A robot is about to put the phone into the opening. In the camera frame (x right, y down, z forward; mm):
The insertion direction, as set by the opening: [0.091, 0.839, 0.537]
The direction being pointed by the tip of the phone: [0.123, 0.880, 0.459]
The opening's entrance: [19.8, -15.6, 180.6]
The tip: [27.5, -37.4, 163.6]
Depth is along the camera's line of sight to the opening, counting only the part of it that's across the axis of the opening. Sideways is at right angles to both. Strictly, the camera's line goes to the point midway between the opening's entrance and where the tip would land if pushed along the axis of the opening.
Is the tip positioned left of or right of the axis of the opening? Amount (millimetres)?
right, 10.4 mm

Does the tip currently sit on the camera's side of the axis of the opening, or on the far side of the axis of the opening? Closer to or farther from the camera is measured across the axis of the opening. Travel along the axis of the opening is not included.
camera's side

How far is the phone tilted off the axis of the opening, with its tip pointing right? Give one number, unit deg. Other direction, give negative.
2

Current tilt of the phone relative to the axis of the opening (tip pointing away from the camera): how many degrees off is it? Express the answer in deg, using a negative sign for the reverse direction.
-5
